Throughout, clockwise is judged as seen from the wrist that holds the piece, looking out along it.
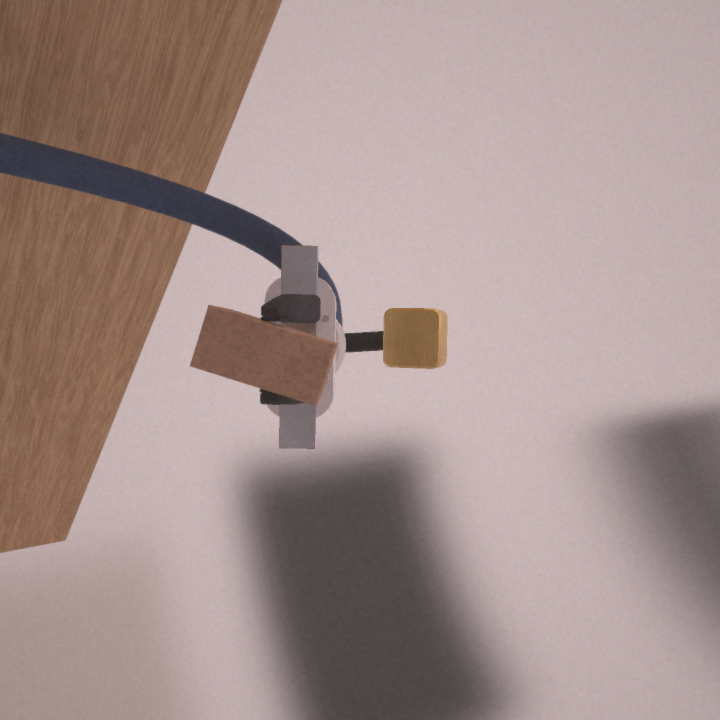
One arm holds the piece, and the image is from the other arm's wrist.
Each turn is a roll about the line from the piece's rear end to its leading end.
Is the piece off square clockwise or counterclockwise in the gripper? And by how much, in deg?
counterclockwise, 17°
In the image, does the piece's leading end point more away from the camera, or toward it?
toward
